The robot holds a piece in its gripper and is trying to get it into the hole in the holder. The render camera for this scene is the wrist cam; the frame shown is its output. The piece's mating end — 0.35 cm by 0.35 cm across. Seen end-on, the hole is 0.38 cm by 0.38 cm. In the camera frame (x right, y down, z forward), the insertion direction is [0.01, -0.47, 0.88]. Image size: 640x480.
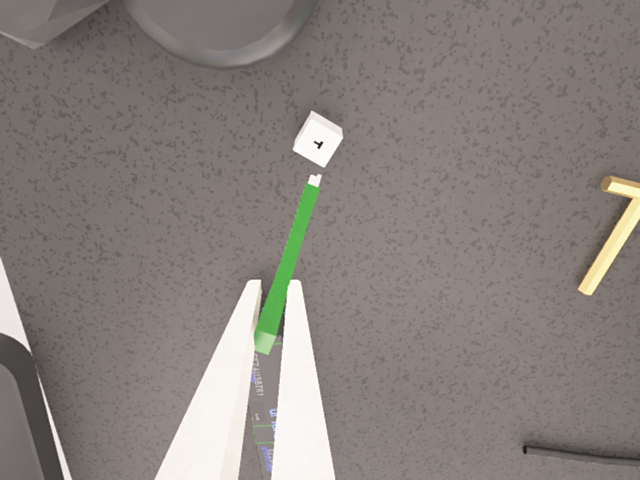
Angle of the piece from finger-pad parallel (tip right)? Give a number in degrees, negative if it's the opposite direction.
10
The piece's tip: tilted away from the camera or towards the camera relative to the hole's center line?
Towards
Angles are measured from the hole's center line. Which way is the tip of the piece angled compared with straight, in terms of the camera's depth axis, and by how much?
Toward the camera, 9°
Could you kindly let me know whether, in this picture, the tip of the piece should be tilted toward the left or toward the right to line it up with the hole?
The tip should be tilted toward the left.
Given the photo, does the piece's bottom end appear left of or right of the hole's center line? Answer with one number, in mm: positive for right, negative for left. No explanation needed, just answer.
-0.4
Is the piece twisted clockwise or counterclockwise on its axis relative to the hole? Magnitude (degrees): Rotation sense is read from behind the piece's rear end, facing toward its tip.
Can't tell exactly from this view: somewhere between 2° counterclockwise and 30° counterclockwise. I'd look again from closer, or from another side.
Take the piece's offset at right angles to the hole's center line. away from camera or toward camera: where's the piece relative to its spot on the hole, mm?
away from camera, 2.8 mm
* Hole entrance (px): x=317, y=143
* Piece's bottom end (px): x=315, y=177
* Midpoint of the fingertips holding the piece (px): x=275, y=286
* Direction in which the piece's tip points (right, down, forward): [0.15, -0.60, 0.79]
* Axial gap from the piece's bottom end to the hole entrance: 30.8 mm
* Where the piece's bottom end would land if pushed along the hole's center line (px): x=316, y=150
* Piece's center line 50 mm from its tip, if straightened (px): x=312, y=247
